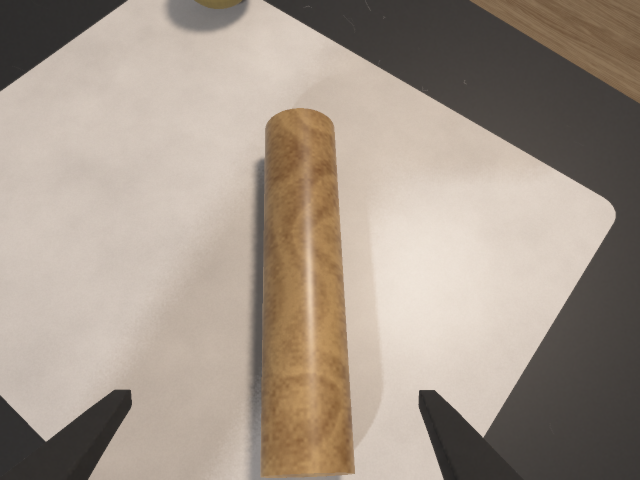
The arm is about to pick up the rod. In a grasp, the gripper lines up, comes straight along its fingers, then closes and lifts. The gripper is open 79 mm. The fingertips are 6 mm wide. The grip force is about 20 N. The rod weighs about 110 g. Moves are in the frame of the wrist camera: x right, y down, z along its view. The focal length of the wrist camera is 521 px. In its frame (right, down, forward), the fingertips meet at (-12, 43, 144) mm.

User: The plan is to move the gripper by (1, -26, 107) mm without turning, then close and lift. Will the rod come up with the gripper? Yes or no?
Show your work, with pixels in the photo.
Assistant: Open fingertips: (213, 276) and (378, 277)
Their height above the table: 14 mm
Way in: clear.
The fingers overlap it by 33 mm from their tips.
Width at the pads: 37 mm
Once gripped, the pads press on it head-on.
Weight: about 110 g
Center of mass: (303, 276)
The pads can hold that.
Answer: Yes
